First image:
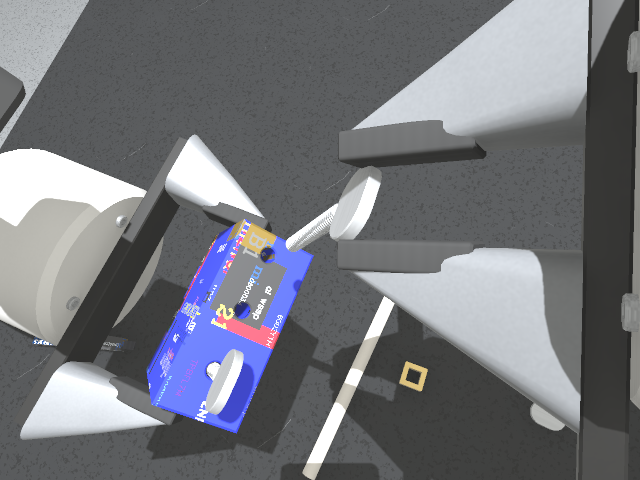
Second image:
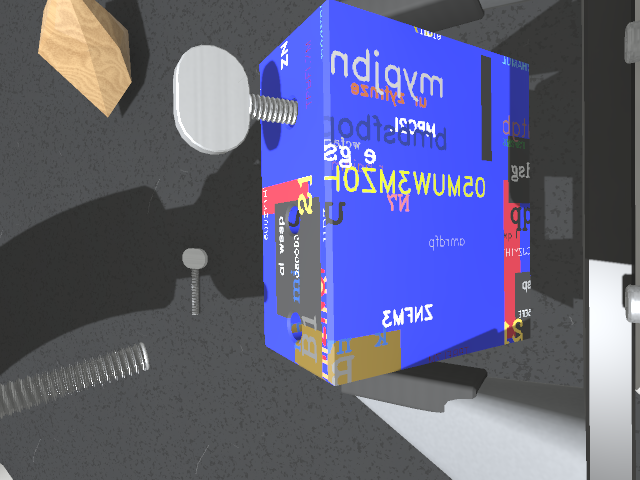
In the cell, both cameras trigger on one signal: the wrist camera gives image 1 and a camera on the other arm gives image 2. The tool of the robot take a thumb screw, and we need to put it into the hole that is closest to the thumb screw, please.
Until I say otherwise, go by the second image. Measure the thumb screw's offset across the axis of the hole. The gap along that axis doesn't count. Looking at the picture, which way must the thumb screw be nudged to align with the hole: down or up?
Up

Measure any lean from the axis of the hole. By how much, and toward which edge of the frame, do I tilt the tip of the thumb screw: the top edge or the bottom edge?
9° toward the bottom edge

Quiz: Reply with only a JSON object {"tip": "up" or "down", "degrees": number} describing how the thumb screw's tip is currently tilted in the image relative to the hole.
{"tip": "up", "degrees": 9}

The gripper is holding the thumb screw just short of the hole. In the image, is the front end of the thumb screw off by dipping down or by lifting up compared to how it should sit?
up

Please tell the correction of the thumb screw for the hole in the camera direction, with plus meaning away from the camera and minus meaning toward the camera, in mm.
+1.7 mm
